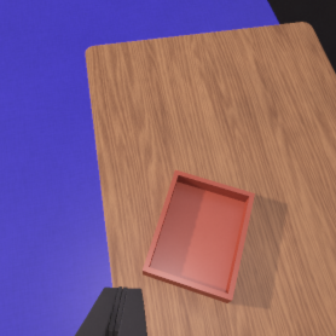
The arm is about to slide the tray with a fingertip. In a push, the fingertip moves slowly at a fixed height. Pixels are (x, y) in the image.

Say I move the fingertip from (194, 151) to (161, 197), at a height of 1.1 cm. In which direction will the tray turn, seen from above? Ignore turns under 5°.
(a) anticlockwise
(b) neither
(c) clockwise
a
